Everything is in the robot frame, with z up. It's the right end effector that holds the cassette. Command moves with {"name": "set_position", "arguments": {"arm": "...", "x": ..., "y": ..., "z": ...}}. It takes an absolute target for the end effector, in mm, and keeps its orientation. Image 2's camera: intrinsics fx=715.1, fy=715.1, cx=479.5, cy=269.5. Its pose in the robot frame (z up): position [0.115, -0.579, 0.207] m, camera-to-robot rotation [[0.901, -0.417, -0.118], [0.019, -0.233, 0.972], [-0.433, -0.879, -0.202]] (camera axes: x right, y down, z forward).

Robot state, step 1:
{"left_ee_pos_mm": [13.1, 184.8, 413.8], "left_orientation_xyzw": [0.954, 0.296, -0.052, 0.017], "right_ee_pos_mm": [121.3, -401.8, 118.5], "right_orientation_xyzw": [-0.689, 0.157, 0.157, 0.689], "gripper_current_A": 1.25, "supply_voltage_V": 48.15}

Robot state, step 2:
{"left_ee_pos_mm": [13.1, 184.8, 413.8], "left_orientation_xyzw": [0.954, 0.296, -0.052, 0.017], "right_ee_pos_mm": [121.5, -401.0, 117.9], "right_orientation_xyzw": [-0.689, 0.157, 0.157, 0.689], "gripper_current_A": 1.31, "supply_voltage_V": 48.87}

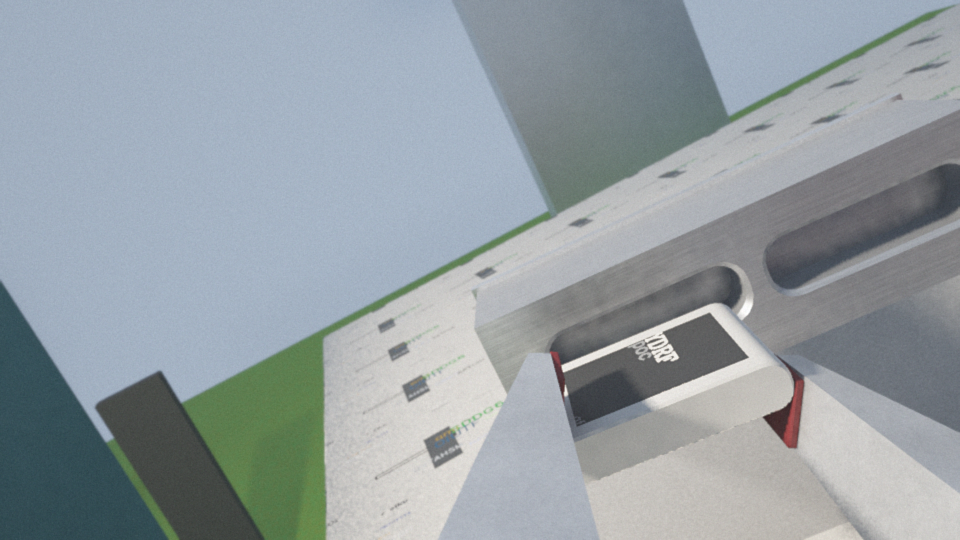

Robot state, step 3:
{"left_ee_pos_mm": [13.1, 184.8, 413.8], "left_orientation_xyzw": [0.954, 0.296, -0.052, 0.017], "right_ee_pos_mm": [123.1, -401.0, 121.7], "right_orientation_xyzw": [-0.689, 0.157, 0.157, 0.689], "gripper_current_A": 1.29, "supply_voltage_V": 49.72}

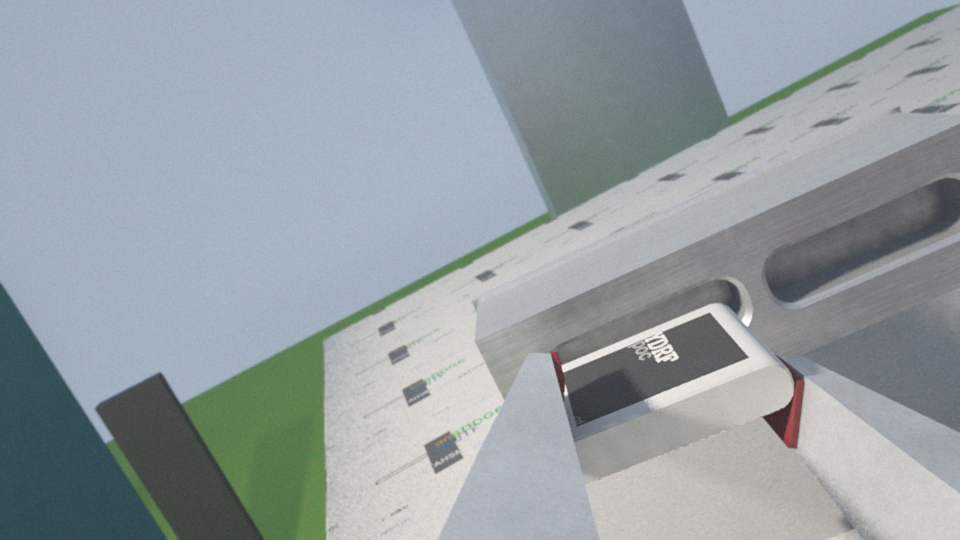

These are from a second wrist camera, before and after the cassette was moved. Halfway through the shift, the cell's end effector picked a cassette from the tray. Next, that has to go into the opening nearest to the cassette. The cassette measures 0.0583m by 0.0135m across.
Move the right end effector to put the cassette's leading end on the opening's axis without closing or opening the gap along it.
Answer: {"name": "set_position", "arguments": {"arm": "right", "x": 127.5, "y": -401.0, "z": 121.5}}
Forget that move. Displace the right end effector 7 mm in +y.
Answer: {"name": "set_position", "arguments": {"arm": "right", "x": 123.1, "y": -394.0, "z": 121.7}}
